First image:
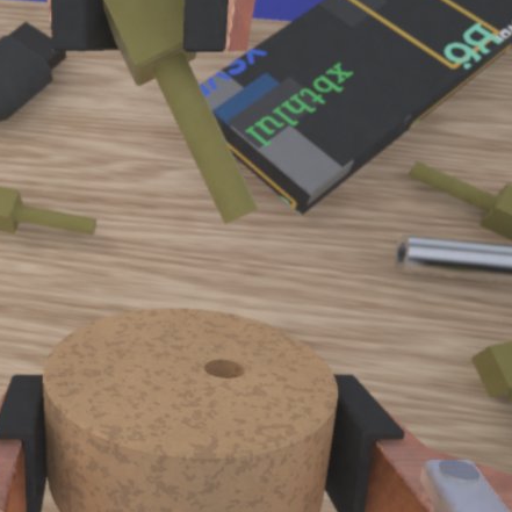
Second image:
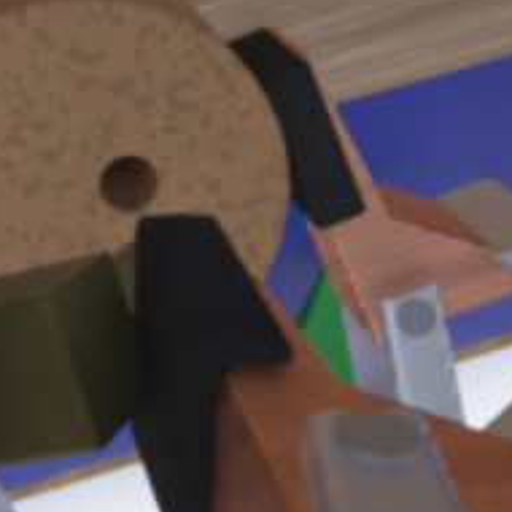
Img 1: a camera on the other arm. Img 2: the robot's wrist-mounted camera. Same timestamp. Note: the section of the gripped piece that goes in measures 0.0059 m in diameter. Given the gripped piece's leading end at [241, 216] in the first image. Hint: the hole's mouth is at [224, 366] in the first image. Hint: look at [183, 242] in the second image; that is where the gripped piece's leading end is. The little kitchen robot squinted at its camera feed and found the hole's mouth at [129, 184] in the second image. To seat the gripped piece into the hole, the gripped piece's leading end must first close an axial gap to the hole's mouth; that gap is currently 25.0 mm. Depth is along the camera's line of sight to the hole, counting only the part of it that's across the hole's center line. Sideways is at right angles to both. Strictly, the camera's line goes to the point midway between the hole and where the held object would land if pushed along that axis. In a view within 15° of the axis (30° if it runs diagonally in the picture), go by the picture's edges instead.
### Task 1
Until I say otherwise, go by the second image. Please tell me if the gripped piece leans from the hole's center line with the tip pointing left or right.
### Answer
Right
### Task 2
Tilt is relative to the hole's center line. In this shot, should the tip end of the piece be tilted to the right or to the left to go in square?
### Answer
It should be tilted to the left.
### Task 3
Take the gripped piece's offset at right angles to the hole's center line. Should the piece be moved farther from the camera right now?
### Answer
Yes
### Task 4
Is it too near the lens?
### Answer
Yes
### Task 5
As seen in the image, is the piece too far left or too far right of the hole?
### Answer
Too far right
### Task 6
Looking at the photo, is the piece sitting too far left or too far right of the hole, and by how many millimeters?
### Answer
Too far right, 2.2 mm
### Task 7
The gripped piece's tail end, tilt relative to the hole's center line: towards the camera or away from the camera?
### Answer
Towards
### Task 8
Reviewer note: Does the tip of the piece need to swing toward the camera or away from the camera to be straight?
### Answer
The tip needs to swing 22° toward the camera.
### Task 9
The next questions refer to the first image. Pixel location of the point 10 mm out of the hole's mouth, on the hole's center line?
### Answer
[228, 312]
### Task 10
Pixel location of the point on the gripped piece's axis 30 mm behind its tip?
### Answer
[162, 50]
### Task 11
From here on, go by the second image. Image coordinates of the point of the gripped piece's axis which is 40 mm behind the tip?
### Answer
[6, 384]
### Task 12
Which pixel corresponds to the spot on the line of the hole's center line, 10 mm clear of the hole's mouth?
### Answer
[147, 222]
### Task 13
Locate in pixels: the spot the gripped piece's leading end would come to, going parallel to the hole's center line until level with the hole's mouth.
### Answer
[132, 145]
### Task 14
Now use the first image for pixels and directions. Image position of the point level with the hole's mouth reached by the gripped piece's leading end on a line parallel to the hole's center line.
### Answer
[231, 354]
